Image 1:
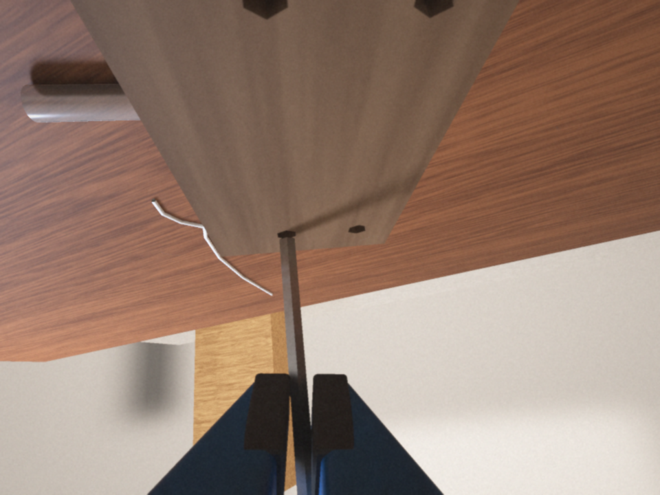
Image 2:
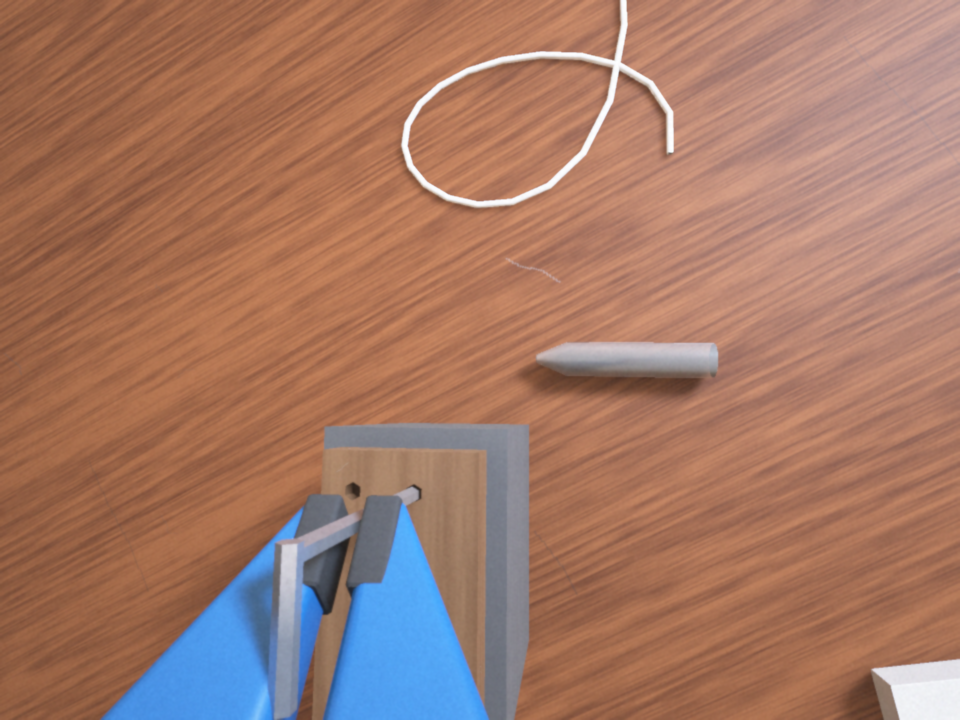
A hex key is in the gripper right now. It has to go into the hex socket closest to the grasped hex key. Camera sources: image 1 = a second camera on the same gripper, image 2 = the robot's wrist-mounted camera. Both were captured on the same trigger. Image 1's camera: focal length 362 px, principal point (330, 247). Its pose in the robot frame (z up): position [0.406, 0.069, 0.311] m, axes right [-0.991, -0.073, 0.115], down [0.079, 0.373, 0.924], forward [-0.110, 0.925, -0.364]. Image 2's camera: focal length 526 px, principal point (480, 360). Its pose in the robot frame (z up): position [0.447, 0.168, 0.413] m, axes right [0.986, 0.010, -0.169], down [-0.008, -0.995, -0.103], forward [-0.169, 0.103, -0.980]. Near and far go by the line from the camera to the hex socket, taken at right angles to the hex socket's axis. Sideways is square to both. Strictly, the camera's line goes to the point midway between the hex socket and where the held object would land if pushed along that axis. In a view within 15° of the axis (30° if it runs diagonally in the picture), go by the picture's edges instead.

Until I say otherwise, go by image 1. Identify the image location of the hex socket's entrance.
(286, 234)
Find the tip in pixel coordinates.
(287, 239)
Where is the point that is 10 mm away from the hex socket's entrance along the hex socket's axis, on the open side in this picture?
(289, 274)
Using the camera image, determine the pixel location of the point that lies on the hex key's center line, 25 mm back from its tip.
(295, 348)
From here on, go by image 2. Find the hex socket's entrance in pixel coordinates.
(413, 493)
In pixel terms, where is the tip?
(412, 494)
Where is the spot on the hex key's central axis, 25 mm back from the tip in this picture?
(377, 511)
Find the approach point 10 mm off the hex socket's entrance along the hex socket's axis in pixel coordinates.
(401, 499)
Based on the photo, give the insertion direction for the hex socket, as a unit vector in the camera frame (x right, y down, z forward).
[0.17, 0.10, 0.98]
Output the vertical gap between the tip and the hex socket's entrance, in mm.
1
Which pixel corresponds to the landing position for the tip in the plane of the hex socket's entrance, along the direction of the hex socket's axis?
(413, 493)
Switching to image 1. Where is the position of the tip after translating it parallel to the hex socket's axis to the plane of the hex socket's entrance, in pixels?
(286, 234)
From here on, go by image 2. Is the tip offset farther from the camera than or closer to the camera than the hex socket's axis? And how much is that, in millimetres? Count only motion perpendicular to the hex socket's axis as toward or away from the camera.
0 mm
